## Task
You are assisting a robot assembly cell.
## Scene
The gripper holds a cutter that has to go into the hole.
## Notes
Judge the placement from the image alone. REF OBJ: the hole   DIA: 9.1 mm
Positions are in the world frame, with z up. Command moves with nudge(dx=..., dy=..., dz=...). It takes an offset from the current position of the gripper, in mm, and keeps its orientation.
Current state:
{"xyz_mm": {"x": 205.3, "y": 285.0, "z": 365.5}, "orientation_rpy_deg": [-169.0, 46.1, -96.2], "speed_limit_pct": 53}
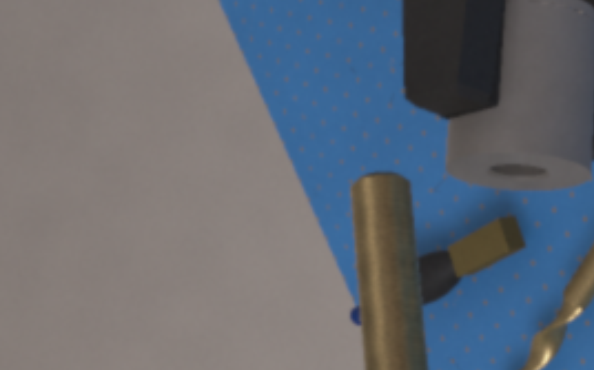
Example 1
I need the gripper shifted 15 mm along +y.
nudge(dx=0.0, dy=15.0, dz=0.0)
